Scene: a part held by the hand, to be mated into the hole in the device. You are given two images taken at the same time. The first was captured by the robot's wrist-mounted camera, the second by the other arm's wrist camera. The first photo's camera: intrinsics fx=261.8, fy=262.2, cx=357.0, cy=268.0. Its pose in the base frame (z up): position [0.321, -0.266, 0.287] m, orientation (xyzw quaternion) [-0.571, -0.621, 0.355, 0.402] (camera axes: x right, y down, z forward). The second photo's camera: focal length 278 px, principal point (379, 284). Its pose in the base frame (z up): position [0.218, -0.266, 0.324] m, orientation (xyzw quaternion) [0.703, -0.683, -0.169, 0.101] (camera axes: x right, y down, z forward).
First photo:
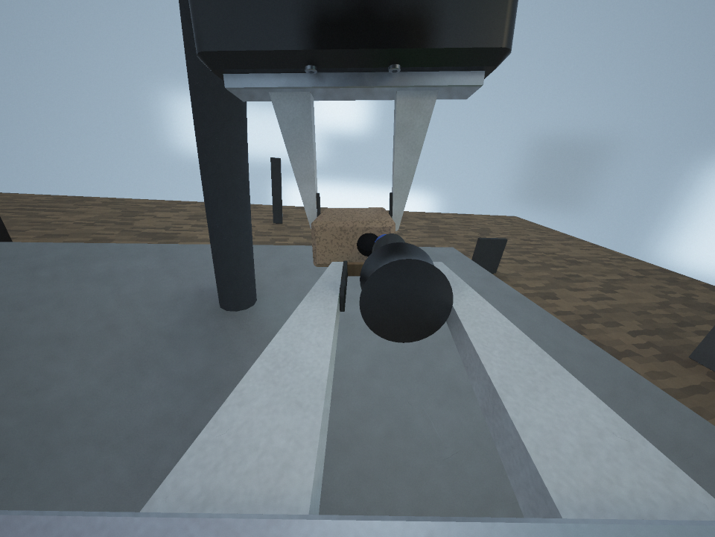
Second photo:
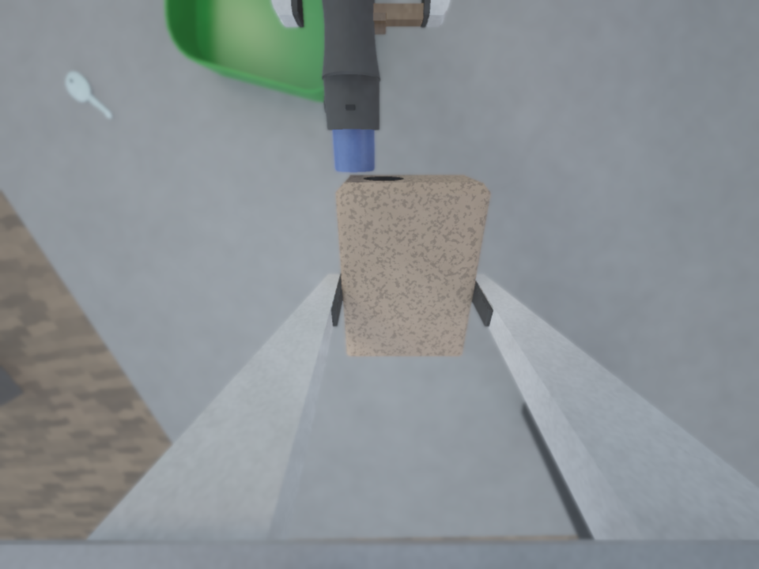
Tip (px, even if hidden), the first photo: (386, 245)
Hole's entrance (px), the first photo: (368, 244)
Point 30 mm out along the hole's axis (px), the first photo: (371, 268)
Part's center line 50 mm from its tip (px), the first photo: (404, 299)
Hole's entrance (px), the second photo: (383, 178)
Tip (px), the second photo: (355, 170)
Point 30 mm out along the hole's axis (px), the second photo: (384, 20)
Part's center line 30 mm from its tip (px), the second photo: (348, 7)
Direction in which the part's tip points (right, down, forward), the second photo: [0.00, 0.89, 0.46]
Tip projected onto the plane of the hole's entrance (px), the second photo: (355, 178)
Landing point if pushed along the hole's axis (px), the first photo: (385, 244)
